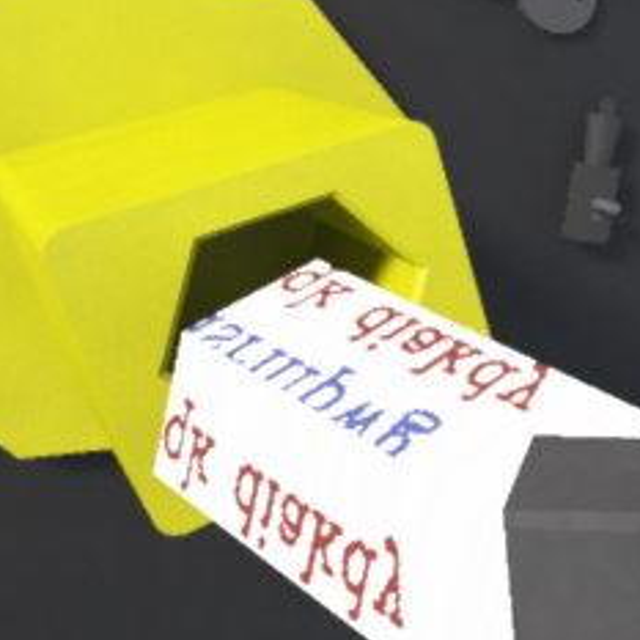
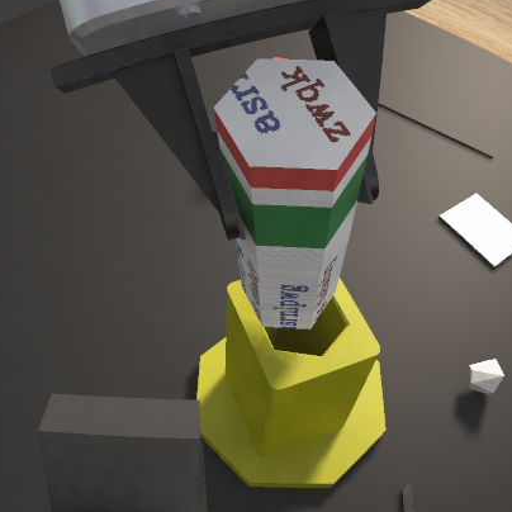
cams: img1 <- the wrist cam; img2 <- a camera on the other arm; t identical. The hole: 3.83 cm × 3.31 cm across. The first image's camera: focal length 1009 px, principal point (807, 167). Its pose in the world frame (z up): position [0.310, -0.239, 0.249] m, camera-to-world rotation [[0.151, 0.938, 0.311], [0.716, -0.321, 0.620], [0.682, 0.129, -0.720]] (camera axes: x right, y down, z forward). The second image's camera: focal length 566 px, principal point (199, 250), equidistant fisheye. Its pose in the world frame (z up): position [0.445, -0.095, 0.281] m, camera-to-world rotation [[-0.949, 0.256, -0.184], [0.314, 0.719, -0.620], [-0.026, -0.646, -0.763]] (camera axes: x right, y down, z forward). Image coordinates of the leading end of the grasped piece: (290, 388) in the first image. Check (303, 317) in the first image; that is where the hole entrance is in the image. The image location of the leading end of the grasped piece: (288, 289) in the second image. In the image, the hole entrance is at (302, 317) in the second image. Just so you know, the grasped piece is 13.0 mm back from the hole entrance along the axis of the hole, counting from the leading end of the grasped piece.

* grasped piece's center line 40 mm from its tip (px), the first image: (474, 498)
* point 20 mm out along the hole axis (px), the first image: (349, 351)
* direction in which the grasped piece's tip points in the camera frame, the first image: [-0.83, -0.22, 0.52]
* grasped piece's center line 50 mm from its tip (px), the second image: (291, 230)
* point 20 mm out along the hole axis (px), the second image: (308, 289)
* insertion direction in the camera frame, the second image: [0.03, 0.65, 0.76]
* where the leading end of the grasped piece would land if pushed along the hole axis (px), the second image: (285, 307)
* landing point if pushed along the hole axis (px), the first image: (263, 364)
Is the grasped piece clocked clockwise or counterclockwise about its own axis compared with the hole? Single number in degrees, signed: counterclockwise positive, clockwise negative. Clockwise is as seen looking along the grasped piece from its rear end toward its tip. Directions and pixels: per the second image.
+4.1
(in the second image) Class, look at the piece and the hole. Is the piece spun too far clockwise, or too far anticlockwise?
anticlockwise
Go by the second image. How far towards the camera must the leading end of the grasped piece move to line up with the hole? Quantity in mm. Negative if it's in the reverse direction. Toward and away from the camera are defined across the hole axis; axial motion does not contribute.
+3.6
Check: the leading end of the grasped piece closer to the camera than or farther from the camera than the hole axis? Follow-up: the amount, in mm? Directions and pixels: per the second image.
farther, 3.6 mm
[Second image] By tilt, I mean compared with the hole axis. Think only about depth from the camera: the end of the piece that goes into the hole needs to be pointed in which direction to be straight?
Toward the camera
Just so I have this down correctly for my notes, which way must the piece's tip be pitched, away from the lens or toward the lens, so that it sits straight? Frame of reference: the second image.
Toward
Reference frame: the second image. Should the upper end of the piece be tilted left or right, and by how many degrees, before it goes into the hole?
Right, 2.0 degrees
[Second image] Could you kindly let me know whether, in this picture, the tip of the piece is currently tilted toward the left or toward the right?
The tip is tilted toward the right.
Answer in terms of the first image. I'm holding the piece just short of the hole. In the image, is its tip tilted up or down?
Up
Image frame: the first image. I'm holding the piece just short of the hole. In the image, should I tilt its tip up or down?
Down
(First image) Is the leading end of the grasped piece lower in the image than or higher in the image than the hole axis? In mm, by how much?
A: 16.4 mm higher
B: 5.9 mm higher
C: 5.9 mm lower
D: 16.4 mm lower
C
